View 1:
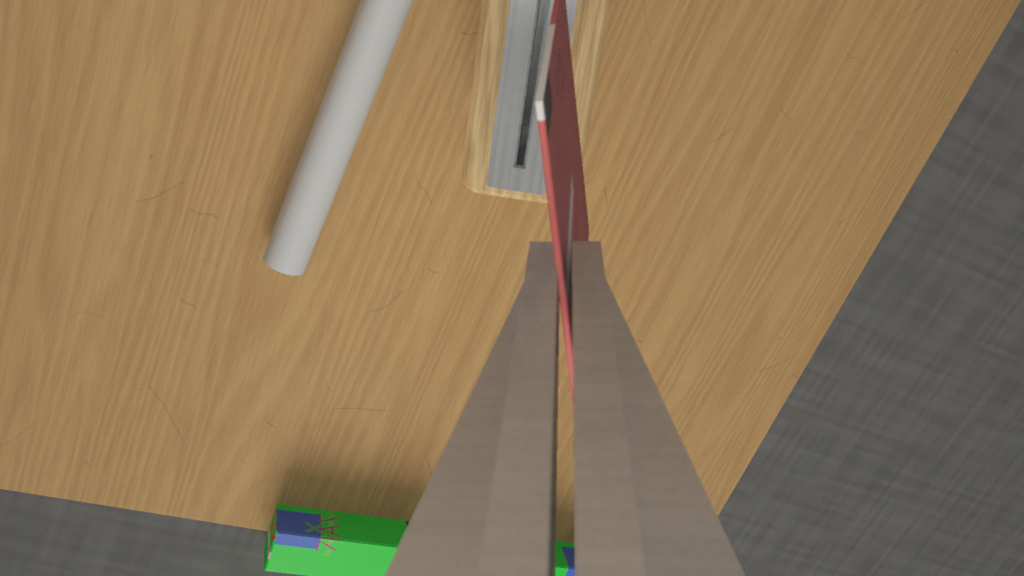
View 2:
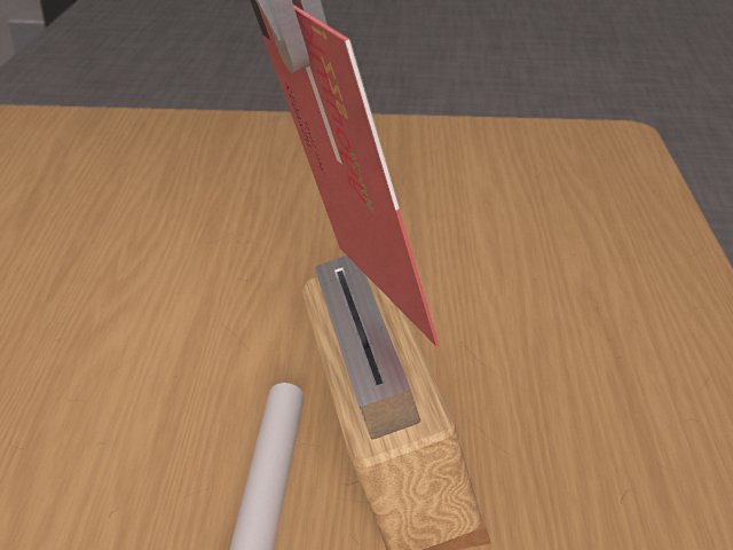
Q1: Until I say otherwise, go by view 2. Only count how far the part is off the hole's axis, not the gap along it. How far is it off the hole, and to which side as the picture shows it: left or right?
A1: 10.1 mm to the right

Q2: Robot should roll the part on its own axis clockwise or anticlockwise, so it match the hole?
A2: clockwise

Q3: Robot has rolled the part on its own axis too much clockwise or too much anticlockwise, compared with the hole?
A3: anticlockwise

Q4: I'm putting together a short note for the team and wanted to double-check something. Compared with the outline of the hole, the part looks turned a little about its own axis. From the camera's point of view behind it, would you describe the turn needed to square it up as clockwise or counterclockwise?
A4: Clockwise

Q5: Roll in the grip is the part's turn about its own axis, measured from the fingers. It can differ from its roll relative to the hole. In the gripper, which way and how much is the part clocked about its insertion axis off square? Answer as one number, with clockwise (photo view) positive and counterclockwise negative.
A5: -5°

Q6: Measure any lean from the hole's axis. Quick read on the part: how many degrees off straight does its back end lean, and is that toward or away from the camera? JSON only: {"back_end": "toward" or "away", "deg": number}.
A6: {"back_end": "toward", "deg": 3}

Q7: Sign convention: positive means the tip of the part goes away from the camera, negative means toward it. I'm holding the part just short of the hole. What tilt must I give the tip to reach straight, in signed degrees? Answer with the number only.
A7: -3

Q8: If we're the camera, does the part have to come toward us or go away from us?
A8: away from us
